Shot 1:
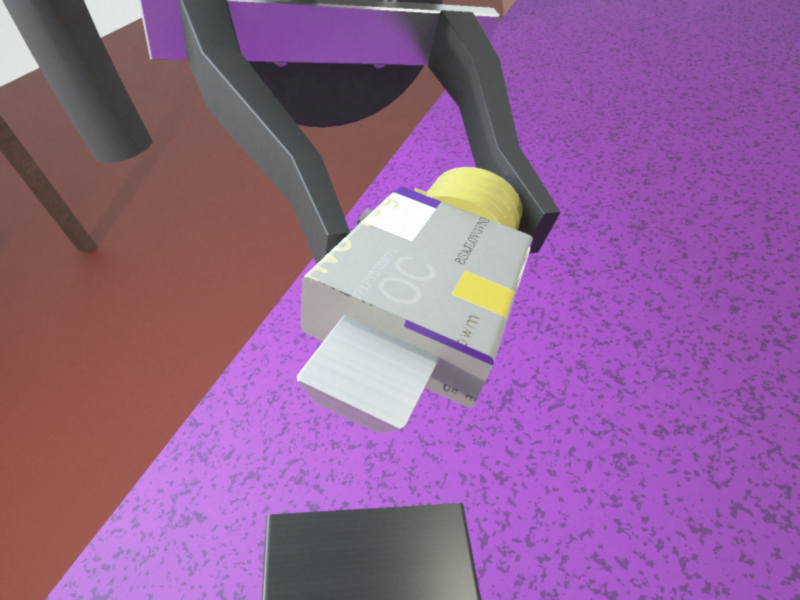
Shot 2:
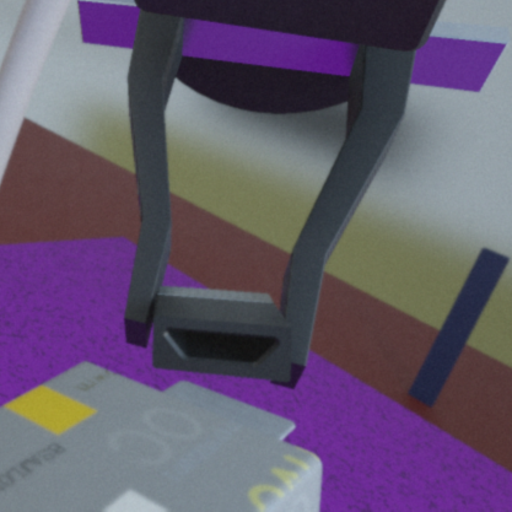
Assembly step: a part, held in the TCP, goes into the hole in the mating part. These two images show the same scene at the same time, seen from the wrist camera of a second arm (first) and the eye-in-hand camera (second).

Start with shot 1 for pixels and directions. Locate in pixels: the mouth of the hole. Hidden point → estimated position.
[364, 521]

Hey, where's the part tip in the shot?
[346, 411]

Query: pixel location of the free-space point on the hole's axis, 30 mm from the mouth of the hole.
[351, 327]

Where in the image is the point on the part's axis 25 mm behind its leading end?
[410, 309]

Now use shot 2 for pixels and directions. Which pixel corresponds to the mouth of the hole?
[220, 348]

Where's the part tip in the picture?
[235, 412]

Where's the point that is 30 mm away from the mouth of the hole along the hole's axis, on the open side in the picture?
[238, 421]

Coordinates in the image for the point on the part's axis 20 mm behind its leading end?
[162, 468]

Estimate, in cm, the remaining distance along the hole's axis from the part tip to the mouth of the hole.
1.73 cm

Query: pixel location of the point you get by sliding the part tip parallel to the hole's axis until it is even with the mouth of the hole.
[225, 371]

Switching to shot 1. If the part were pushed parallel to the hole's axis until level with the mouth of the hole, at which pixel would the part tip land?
[352, 531]

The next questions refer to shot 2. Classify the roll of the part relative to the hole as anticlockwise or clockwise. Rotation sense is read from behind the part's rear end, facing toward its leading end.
clockwise

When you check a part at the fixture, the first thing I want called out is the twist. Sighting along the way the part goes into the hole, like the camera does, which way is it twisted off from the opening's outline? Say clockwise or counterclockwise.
clockwise

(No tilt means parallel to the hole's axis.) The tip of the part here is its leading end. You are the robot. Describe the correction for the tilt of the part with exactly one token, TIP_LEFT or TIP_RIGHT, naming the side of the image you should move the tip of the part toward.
TIP_LEFT

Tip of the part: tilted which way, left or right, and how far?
31° to the right

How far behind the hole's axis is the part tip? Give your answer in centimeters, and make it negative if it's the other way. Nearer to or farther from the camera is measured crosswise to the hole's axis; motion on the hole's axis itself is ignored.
0.42

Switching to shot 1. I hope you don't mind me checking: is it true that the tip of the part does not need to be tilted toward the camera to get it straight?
Yes
